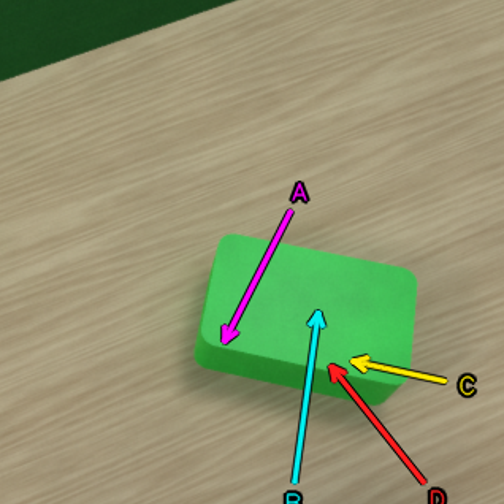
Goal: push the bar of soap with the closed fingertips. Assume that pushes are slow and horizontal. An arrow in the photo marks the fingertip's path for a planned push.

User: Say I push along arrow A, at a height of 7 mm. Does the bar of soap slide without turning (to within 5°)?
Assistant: No
